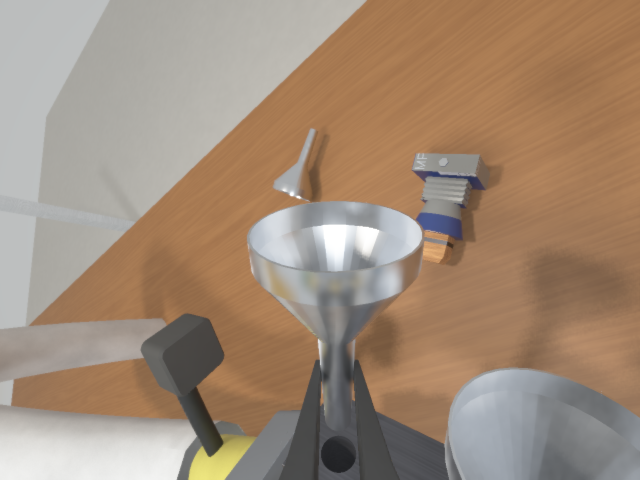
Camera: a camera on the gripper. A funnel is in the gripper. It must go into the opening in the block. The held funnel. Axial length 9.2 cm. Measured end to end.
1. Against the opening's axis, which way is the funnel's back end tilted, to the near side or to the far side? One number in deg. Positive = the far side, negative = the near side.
1
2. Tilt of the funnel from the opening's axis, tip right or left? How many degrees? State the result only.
Left, 2 deg
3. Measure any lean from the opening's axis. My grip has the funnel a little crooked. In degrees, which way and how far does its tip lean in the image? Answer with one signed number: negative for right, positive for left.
2°
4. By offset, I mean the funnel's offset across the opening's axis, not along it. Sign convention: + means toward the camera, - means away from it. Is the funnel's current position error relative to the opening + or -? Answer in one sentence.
The error is -.
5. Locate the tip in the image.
(338, 418)
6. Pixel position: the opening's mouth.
(338, 453)
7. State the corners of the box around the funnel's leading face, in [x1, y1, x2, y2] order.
[325, 406, 351, 430]
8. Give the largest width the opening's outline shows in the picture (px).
37 px
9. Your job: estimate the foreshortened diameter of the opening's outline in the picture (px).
35 px
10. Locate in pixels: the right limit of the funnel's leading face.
(351, 417)
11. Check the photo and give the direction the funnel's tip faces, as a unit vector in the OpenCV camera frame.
[0.04, 0.90, 0.42]
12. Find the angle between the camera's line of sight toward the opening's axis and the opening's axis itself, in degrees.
30 deg
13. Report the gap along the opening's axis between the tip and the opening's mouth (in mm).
12 mm
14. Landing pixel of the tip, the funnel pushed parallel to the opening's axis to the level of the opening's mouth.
(339, 435)
